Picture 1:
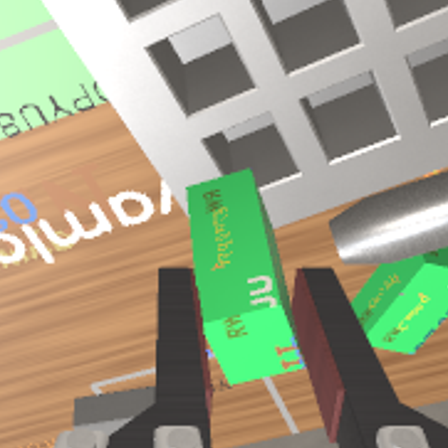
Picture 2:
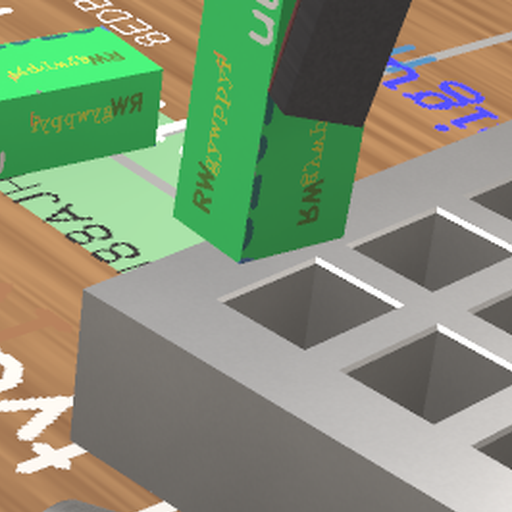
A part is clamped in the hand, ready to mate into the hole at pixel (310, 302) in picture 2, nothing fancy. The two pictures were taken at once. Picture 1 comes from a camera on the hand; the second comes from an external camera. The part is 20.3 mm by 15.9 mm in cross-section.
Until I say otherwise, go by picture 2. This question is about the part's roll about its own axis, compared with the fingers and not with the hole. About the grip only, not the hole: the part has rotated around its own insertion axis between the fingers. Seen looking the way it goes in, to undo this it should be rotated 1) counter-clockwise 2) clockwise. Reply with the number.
2

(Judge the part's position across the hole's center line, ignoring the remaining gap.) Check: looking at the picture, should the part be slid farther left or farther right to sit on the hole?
Farther right

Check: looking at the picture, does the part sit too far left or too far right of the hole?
Too far left

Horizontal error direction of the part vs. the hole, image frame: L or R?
L

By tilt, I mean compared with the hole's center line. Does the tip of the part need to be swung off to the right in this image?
Yes.

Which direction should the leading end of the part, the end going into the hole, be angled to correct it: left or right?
right

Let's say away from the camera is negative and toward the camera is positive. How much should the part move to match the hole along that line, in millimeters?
+3 mm

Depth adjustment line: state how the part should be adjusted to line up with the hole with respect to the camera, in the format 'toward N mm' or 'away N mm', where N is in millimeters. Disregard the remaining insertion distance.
toward 3 mm

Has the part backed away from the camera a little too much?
Yes

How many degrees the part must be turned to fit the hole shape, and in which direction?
7° counterclockwise

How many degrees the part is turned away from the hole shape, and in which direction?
7° clockwise
